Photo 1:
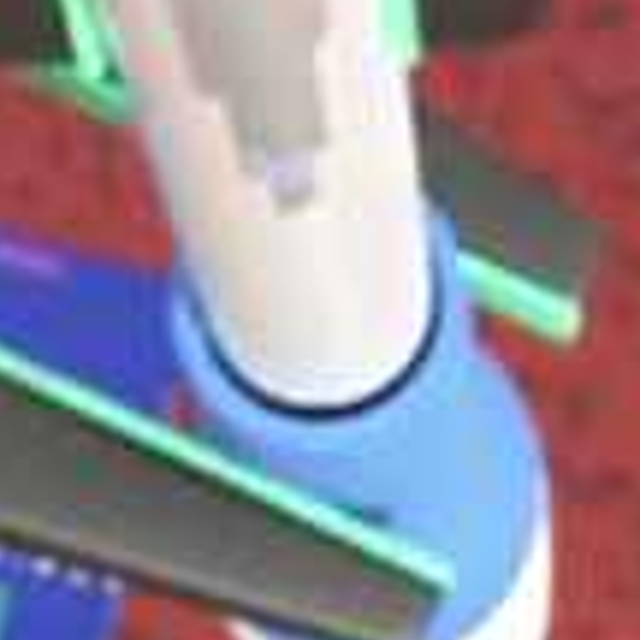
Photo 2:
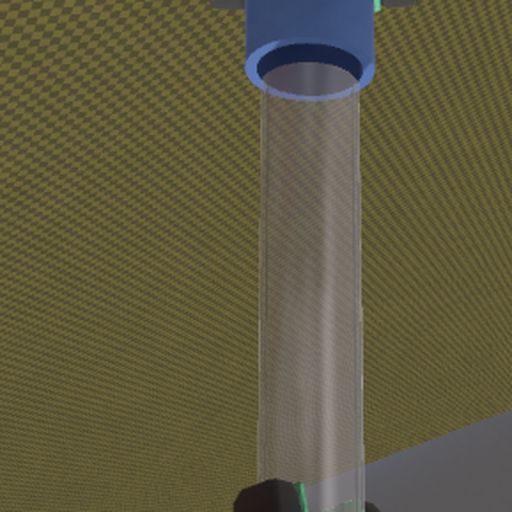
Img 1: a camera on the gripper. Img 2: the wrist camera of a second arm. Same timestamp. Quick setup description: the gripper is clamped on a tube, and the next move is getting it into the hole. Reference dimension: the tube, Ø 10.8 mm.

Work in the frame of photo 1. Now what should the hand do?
It's lined up and straight, so guide it straight in.
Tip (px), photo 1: (317, 292)
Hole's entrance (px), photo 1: (319, 301)
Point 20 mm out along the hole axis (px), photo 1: (294, 195)
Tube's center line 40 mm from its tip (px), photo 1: (258, 50)
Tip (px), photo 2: (310, 86)
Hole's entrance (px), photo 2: (310, 70)
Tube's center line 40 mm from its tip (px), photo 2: (310, 440)
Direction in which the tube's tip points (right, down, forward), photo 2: [-0.02, -0.97, 0.25]
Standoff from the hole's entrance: 2.0 mm
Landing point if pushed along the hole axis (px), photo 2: (310, 70)
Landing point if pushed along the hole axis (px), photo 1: (319, 301)
